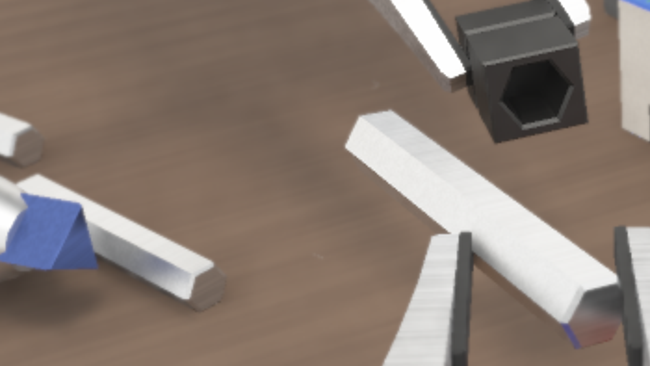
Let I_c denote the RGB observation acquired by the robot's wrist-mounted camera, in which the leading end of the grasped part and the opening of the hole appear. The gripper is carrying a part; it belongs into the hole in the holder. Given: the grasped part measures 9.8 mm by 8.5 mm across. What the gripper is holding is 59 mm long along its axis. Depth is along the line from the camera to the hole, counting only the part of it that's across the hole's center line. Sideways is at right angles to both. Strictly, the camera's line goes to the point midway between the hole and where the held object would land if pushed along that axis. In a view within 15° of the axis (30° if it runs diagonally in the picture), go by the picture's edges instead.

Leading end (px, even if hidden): (374, 139)
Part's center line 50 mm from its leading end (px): (559, 284)
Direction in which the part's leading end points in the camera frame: [-0.51, -0.42, 0.75]
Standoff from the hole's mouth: 2.8 mm
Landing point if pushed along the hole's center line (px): (371, 132)
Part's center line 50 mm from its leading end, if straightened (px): (431, 305)

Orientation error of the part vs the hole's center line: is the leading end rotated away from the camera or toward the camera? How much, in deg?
Toward, 8°

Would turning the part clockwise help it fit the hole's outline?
No.

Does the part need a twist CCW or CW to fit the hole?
It needs a 10° twist CCW.

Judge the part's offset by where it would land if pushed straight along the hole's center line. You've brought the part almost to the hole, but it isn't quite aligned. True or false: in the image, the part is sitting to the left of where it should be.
True

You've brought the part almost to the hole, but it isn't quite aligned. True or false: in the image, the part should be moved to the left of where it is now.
False

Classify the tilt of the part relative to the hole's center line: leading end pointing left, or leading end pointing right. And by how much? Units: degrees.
Left, 17°

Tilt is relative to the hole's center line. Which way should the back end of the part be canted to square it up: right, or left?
It should be canted left.
